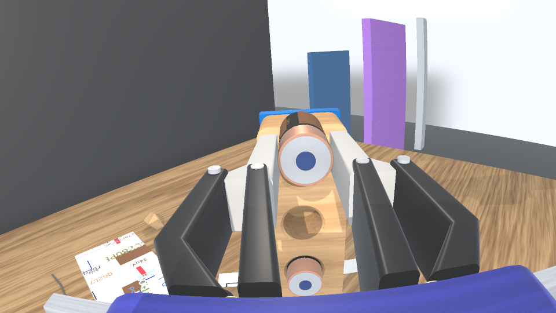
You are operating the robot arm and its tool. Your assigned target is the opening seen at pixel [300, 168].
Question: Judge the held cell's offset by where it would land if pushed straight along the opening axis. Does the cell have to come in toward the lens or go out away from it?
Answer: out

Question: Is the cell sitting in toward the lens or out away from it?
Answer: in

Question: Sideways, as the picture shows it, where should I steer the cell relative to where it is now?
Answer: Further left
